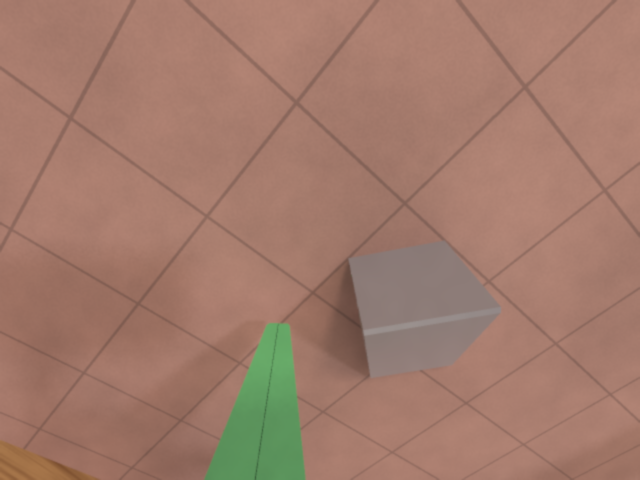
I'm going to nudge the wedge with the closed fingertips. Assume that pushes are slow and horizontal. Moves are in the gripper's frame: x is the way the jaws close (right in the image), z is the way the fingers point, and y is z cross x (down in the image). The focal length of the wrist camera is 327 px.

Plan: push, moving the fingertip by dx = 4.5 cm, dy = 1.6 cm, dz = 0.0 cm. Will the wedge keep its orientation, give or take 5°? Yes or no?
No

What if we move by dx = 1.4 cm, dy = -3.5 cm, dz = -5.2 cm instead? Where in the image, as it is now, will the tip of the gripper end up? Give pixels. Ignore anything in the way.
[326, 369]
